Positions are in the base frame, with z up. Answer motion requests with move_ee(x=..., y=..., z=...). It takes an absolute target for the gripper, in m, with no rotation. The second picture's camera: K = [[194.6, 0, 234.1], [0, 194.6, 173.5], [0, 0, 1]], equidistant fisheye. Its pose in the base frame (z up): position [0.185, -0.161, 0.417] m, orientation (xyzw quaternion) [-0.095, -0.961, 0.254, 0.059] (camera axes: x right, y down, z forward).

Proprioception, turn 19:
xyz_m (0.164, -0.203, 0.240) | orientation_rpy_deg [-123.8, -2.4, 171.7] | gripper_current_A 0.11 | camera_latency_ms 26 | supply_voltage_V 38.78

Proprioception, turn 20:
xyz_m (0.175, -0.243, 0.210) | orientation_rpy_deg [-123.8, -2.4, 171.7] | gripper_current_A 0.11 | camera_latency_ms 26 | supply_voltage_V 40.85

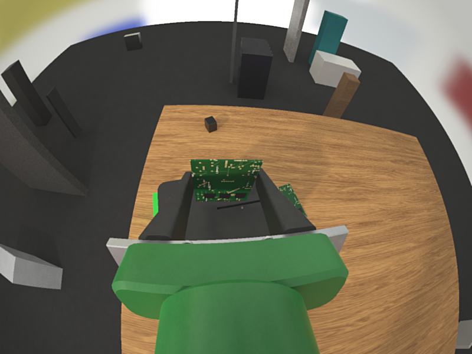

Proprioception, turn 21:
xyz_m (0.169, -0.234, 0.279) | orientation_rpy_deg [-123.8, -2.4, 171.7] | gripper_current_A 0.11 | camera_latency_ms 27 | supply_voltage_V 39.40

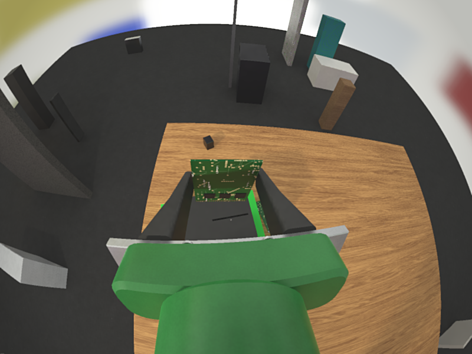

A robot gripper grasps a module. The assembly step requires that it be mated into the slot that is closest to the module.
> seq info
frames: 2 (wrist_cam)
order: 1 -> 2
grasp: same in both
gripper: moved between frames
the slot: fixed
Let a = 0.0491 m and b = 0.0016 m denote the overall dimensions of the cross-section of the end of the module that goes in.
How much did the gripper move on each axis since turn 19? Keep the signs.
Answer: (0.005, -0.031, 0.039)

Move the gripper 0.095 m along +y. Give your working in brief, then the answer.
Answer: Now at (0.169, -0.234, 0.279)
Move by (0.000, 0.095, 0.000)
x: 0.169 + 0.000 = 0.169
y: -0.234 + 0.095 = -0.139
z: 0.279 + 0.000 = 0.279
=> move_ee(x=0.169, y=-0.139, z=0.279)
